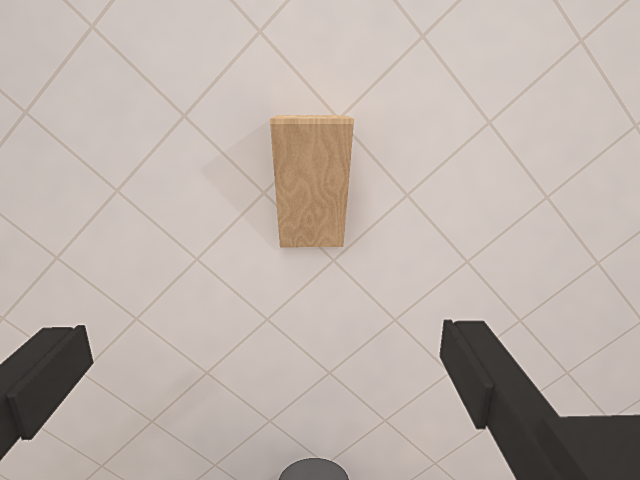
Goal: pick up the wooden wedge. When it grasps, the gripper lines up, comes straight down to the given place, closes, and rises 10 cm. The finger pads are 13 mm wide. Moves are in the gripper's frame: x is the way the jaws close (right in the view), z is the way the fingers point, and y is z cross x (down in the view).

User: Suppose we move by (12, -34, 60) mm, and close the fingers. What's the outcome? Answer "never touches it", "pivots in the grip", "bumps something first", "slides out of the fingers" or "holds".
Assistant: never touches it
